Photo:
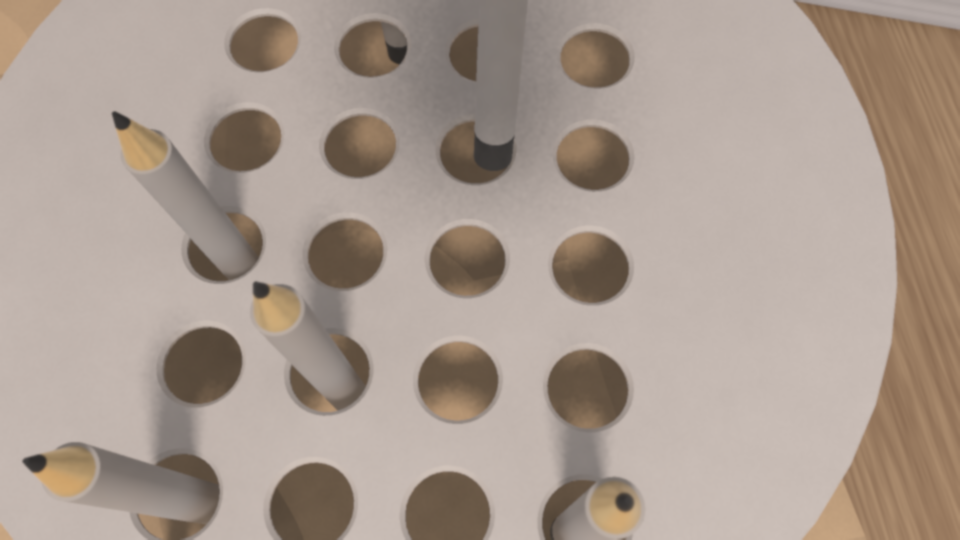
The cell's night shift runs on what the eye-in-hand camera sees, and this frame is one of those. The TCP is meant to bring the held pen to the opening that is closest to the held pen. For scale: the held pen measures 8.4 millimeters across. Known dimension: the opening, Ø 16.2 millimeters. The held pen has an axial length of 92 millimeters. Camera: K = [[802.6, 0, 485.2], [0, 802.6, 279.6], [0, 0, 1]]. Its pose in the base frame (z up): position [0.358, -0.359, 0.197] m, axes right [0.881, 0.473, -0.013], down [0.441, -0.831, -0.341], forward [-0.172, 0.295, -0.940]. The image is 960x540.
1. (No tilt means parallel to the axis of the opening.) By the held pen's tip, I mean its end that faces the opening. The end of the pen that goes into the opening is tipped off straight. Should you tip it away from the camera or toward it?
away
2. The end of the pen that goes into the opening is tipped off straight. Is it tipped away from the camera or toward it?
toward
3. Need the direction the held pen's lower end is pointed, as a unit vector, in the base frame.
[0.06, -0.22, -0.97]
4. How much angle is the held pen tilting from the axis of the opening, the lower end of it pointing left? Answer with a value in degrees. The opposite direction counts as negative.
3
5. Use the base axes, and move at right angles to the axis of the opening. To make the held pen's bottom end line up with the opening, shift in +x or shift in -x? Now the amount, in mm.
-x, 5.0 mm
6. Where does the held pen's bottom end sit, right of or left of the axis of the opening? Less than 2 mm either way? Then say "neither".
Right
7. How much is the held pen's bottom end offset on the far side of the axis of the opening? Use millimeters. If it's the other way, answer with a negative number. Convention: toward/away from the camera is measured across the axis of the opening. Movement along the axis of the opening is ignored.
-3.8
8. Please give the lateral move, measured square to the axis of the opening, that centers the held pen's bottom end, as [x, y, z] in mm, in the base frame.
[-5.0, 1.5, 0.0]
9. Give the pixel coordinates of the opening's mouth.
(475, 148)
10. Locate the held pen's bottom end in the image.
(492, 159)
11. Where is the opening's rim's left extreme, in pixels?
(439, 150)
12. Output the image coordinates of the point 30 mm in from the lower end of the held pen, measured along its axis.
(500, 51)
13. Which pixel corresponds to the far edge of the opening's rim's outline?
(475, 117)
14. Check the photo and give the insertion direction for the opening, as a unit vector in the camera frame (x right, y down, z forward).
[0.01, 0.34, 0.94]
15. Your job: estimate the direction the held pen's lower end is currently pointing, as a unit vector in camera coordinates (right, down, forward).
[-0.04, 0.54, 0.84]
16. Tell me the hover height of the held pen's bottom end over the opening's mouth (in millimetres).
2.0 mm
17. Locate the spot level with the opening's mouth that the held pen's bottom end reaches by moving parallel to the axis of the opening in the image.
(492, 163)
